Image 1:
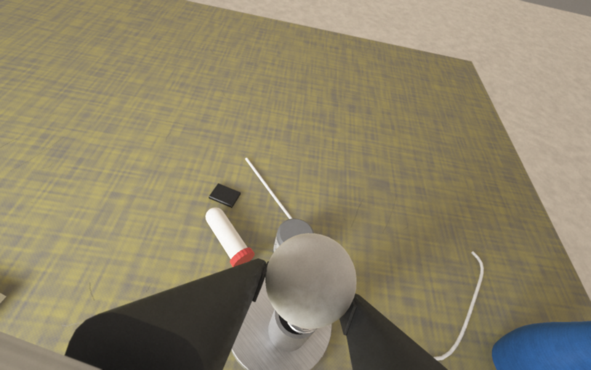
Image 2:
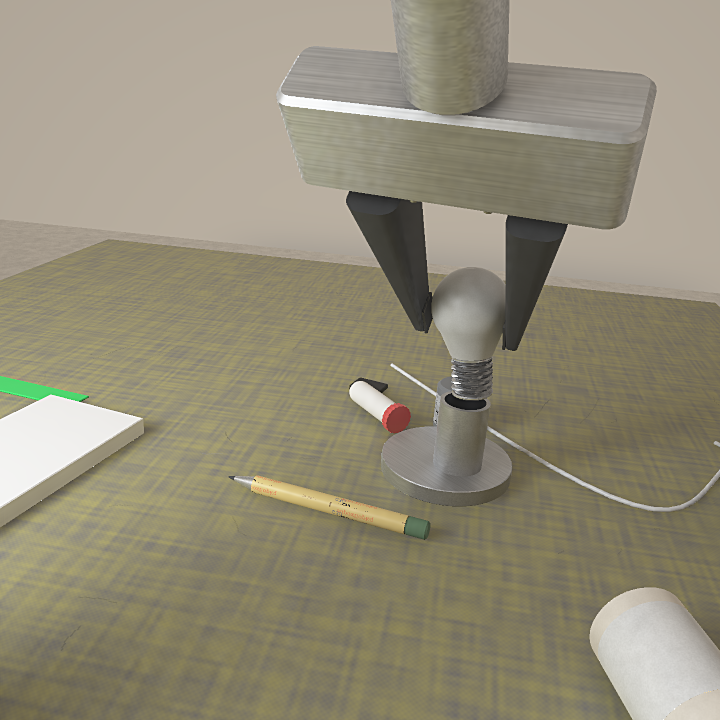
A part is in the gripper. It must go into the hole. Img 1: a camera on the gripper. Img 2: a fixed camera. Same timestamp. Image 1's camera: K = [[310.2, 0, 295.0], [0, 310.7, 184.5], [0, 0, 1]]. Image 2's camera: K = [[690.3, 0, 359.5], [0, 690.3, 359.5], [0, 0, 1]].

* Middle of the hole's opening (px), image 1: (297, 313)
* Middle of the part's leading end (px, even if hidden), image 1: (304, 313)
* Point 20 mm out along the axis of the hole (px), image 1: (303, 304)
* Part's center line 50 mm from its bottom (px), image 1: (309, 283)
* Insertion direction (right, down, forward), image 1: [-0.16, 0.60, 0.78]
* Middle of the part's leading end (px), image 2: (472, 393)
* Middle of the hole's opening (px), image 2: (465, 400)
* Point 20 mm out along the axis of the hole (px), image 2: (469, 371)
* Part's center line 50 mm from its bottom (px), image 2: (471, 315)
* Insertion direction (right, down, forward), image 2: [-0.06, 0.93, 0.37]
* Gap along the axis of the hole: 6 mm
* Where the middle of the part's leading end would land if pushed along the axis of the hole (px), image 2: (470, 402)
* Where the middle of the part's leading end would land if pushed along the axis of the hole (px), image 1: (302, 316)
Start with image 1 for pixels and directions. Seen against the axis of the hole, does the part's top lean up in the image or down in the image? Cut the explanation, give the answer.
Up
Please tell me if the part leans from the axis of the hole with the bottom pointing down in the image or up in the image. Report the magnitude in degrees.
Down, 3°
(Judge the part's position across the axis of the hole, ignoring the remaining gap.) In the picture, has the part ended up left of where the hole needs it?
No
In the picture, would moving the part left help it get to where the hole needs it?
Yes
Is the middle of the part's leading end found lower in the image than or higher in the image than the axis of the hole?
Lower
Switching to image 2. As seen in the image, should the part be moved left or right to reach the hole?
Left
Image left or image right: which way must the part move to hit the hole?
Image left
